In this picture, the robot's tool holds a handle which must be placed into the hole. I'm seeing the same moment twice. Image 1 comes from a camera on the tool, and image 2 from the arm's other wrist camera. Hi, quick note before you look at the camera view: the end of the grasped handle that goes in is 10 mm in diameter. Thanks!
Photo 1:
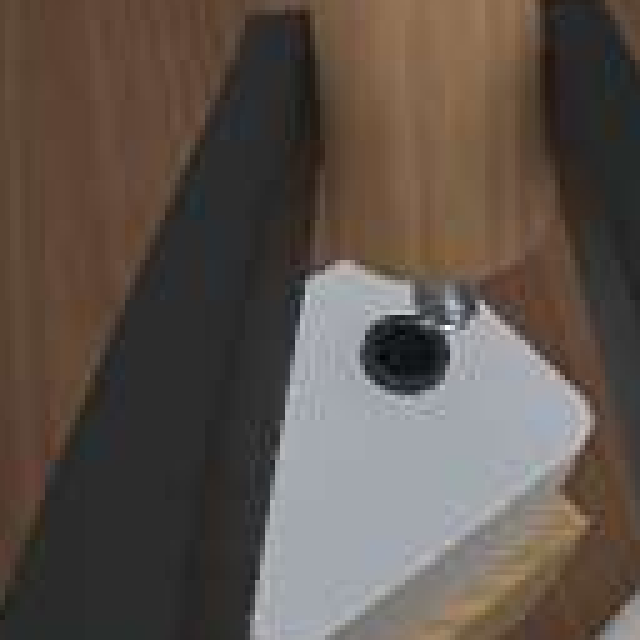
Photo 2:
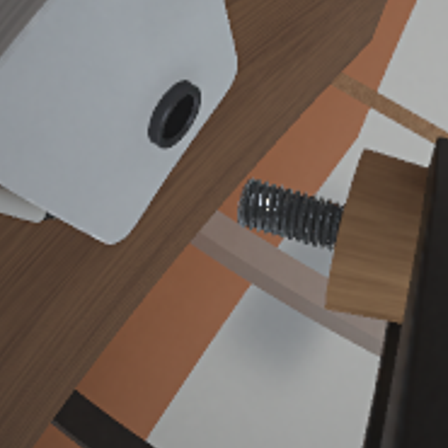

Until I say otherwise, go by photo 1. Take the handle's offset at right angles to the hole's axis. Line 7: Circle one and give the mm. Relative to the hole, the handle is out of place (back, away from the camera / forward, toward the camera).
Forward, toward the camera, 7.1 mm
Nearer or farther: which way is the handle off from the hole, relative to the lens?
Nearer
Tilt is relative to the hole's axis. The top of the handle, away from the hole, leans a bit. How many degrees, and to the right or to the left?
14° to the left
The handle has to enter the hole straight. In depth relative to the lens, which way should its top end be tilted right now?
Toward the lens
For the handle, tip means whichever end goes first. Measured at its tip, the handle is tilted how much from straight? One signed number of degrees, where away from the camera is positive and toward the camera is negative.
-6°
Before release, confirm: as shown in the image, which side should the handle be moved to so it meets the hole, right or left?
Left
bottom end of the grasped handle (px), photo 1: [446, 310]
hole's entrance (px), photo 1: [406, 348]
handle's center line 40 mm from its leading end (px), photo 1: [430, 90]
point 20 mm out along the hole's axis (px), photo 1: [425, 278]
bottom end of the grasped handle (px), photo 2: [245, 201]
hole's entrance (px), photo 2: [181, 118]
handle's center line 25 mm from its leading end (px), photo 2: [369, 234]
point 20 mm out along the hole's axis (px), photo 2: [256, 167]
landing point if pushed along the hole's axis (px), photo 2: [156, 142]
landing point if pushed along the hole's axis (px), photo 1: [422, 388]
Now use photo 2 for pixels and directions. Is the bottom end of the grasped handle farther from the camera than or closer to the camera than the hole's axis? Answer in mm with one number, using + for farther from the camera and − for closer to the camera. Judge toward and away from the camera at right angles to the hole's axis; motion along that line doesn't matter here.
-4.5
